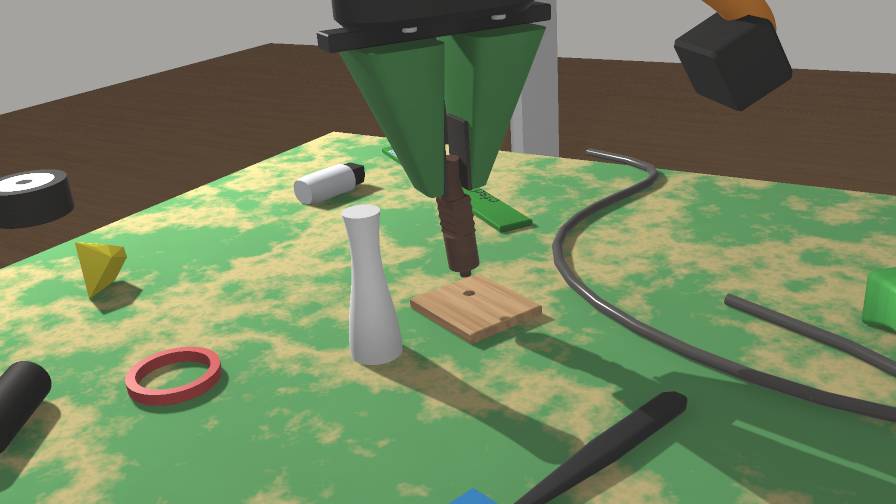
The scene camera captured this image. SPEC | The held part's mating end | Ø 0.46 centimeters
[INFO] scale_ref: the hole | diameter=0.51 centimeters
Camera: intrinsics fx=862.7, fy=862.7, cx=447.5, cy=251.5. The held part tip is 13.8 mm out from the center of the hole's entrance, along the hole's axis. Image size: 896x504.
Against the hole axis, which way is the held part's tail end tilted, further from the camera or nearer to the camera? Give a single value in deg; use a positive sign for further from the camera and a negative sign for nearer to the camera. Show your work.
Tip at (465, 275)
30 mm back along its center line: (454, 207)
If it were straight, that would be at (461, 204)
The difference has a component of 1.4 px nearer to the camera
At about 0.9 px/mm, that's 1.4 / 0.9 = 1.6 mm
Its tail end leans asin(1.6 / 30) = 3° that way, so its tip points further from the camera
Answer: -3

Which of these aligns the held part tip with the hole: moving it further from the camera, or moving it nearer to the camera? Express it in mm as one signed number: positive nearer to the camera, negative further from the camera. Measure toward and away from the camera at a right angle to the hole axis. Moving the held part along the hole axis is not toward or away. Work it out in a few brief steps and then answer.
Tip at (465, 275), hole at (469, 293)
Gap along the axis ≈ 13.8 mm
Pushed straight in, it lands at (467, 305)
Its miss has a component of 12.5 px nearer to the camera
Scale that way ≈ 1.08 px/mm
Offset = 12.5 / 1.08 = 11.6 mm
Answer: -11.6

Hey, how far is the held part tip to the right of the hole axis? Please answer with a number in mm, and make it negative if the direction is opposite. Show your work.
Tip at (465, 275), hole at (469, 293)
Gap along the axis ≈ 13.8 mm
Pushed straight in, it lands at (467, 305)
Its miss has a component of 2.4 px to the left
Scale that way ≈ 2.42 px/mm
Offset = 2.4 / 2.42 = 1.0 mm
Answer: -1.0

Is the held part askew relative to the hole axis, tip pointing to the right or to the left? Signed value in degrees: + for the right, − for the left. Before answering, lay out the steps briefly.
Tip at (465, 275)
30 mm back along its center line: (454, 207)
If it were straight, that would be at (461, 204)
The difference has a component of 6.8 px to the left
At about 2.59 px/mm, that's 6.8 / 2.59 = 2.6 mm
Its tail end leans asin(2.6 / 30) = 5° that way, so its tip points to the right
Answer: 5
